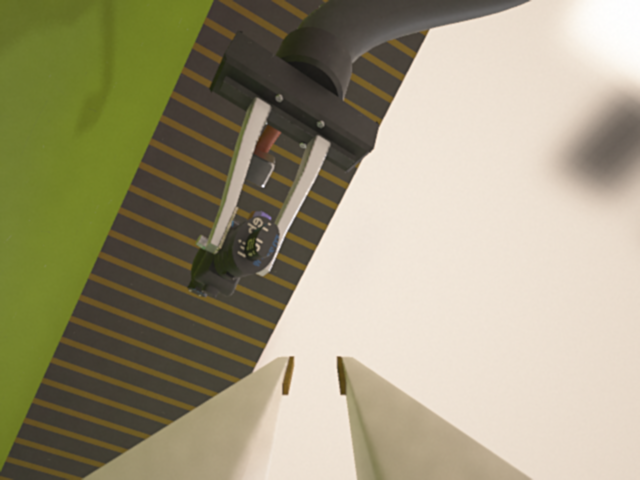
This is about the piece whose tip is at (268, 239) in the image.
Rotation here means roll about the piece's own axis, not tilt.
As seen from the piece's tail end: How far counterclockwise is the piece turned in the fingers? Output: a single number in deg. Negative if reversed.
3

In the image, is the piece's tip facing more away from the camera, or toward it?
toward

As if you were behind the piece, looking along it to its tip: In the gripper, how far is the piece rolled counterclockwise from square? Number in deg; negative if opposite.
3
